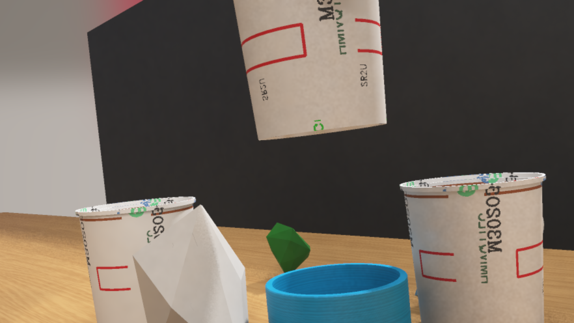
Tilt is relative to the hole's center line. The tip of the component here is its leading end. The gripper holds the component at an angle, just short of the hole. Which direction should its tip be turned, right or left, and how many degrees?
Left, 2 degrees
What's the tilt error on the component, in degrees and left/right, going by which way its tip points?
2° right
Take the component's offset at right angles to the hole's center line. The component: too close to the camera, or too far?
Too close
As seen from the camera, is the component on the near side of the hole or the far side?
near
